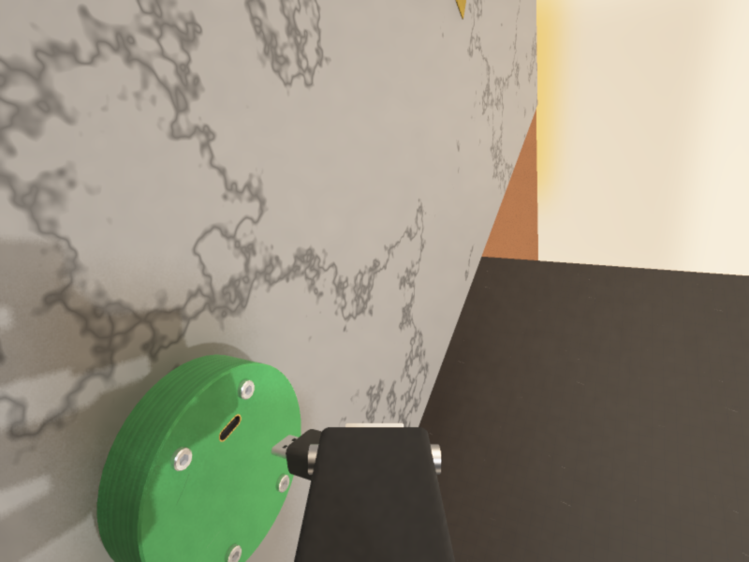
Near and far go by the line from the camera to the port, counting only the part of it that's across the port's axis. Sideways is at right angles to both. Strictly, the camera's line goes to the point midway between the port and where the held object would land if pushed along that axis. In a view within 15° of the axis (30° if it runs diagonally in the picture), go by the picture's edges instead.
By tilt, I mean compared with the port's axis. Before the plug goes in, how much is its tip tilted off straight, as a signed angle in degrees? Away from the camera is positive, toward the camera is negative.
+6°
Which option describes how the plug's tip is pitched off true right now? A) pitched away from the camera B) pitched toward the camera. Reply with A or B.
A
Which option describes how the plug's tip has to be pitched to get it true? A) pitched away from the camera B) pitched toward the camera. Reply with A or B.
B
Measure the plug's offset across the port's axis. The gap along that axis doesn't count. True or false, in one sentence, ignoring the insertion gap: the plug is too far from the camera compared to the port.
False, it is not too far from the camera.
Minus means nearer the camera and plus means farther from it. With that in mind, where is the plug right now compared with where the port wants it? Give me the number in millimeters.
-1 mm
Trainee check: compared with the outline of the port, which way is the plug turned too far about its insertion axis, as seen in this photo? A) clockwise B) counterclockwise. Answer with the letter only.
A
